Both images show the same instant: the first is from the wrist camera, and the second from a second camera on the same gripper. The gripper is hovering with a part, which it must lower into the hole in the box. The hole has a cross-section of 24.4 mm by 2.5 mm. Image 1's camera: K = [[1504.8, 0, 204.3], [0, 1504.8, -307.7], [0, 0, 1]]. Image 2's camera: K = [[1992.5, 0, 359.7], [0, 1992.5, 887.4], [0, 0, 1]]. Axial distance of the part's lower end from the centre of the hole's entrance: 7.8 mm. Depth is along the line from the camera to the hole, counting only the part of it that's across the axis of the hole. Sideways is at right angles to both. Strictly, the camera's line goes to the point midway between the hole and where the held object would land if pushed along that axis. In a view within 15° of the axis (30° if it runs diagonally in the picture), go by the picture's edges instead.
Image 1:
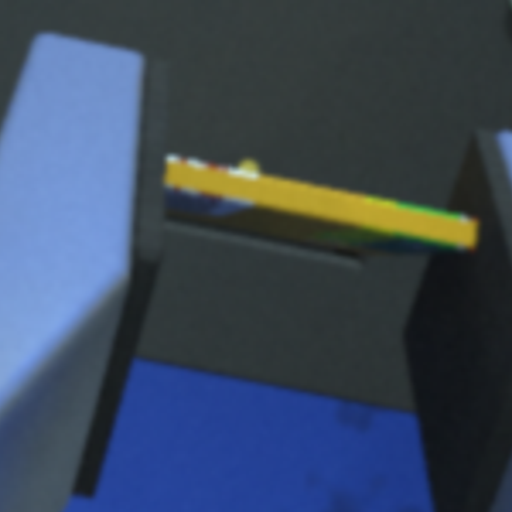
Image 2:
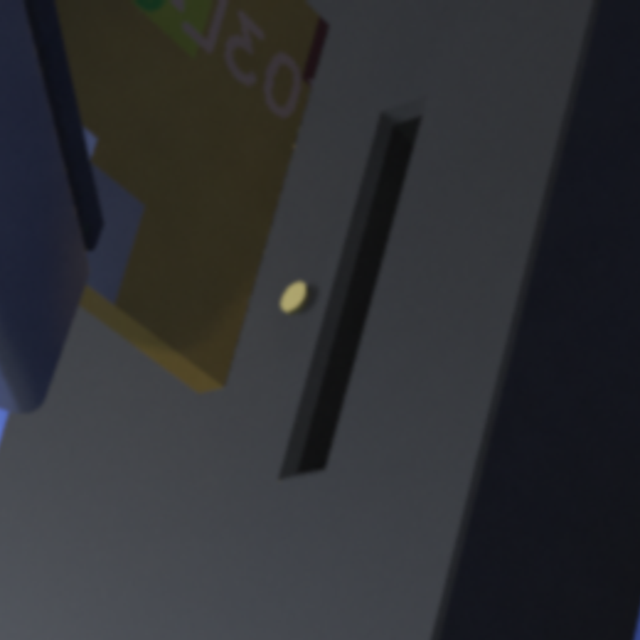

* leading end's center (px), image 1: (252, 219)
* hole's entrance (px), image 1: (239, 221)
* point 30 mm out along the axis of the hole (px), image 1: (292, 208)
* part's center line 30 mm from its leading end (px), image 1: (312, 203)
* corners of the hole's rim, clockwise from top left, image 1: (119, 183), (363, 233), (359, 260), (113, 210)
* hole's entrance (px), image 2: (353, 285)
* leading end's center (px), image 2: (267, 207)
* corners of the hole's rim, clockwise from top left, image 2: (386, 117), (417, 107), (319, 463), (288, 469)
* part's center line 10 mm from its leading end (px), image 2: (142, 100)
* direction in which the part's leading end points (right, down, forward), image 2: [0.64, 0.34, 0.69]
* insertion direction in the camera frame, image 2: [0.64, 0.34, 0.69]
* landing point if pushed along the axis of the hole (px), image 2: (354, 282)
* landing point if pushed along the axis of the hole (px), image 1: (240, 222)

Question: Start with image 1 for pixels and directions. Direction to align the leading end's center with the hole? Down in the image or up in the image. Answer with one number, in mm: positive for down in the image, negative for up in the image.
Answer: 0.0
